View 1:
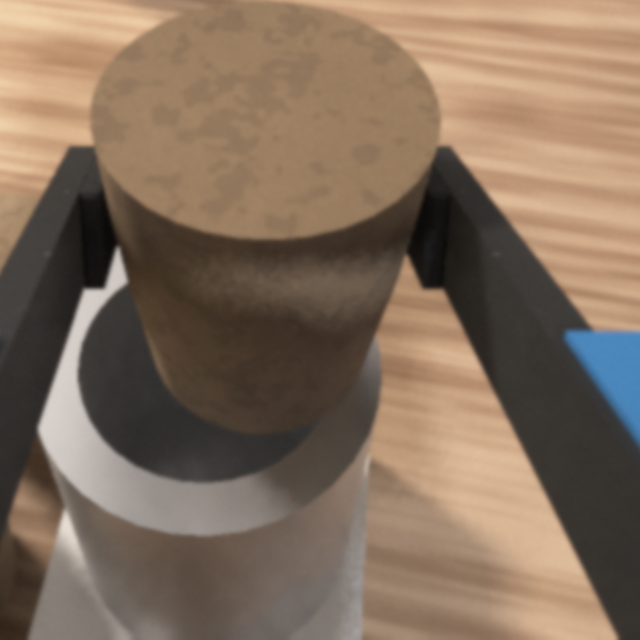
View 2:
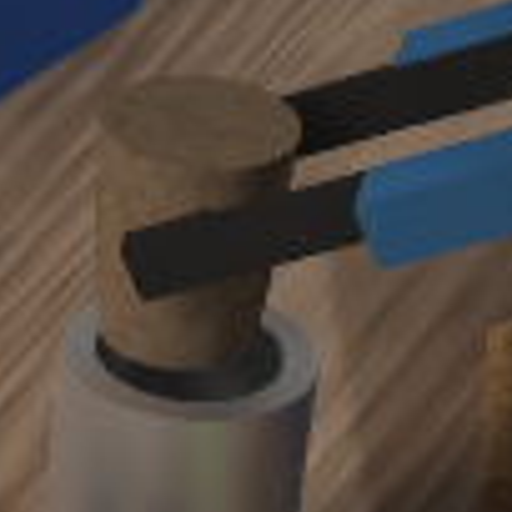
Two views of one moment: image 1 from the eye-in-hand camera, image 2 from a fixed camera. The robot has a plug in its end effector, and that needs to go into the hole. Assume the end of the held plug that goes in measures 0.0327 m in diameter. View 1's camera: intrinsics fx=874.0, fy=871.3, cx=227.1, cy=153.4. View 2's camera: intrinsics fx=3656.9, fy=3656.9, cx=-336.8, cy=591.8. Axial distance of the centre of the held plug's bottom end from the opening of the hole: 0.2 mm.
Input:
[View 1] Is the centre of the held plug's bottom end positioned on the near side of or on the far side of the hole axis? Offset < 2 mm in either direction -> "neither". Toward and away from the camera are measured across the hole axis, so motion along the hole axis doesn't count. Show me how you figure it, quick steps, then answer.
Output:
View 1: leading end at (258, 334), hole at (206, 358)
View 2: leading end at (176, 328), hole at (189, 351)
Let g be the gap along the axis, d the offset away from view 1's camera, and s the offset to the right in view 1
s ≈ 7.0 mm
In view 1 it looks 2.7 mm out along the axis: 0.52 g + 0.85 d - 0.05 s = 2.7
In view 2 it looks 3.9 mm out along the axis: 0.85 g + 0.05 d + 0.52 s = 3.9
Solving: g = 0.1 mm, d = 3.5 mm
So: Far side
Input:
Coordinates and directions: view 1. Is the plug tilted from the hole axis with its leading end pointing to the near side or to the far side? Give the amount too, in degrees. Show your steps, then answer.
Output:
If it were straight, the plug would be seen about 33° from end-on
It's seen about 33° from end-on
Its top leans 33 - 33 = 0°
So: 0 degrees
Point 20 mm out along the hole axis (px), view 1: (200, 265)
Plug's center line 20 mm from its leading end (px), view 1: (261, 240)
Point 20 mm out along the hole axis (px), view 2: (200, 253)
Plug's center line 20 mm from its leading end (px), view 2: (187, 230)
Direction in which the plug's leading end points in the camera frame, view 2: [-0.01, 0.81, 0.58]
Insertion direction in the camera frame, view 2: [-0.01, 0.81, 0.58]
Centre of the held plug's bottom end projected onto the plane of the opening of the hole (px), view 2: (176, 328)
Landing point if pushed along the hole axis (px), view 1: (258, 335)
